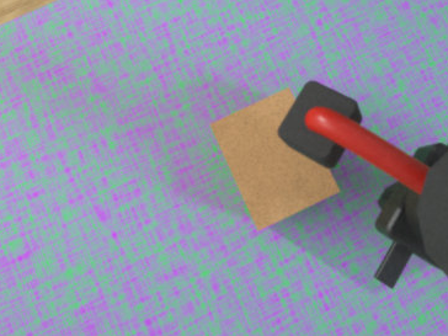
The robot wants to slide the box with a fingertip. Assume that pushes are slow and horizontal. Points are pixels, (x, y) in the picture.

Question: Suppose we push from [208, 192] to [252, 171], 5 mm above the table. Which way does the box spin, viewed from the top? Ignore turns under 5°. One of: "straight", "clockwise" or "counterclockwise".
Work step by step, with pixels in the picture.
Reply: In the picture, it goes mostly right.
The center of mass is at [273, 159].
The push's line passes through the center of mass.
Pushing right, through the center of mass, slides it with almost no turn.
Answer: straight
